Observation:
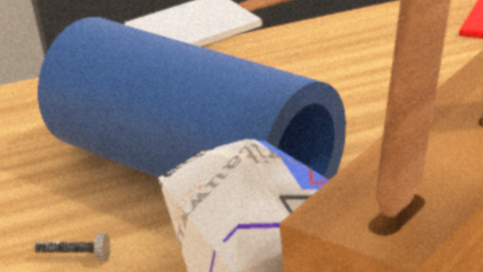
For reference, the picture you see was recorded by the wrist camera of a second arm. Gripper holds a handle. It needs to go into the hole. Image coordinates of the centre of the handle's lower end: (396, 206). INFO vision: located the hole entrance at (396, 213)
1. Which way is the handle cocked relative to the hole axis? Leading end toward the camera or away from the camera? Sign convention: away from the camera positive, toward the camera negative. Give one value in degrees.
-3

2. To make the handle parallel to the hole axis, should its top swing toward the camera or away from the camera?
Toward

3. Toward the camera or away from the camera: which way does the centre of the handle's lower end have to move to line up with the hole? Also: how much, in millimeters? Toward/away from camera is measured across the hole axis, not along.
2.2 mm away

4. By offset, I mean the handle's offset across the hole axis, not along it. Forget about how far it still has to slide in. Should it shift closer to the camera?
No

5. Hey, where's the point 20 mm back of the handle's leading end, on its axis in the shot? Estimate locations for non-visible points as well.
(411, 103)

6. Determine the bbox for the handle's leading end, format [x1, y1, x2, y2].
[381, 196, 410, 216]

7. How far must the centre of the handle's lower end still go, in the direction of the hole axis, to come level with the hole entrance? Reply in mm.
3.1 mm

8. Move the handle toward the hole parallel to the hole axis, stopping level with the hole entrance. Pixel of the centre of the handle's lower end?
(396, 221)

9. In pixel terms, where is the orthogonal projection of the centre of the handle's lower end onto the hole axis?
(396, 199)
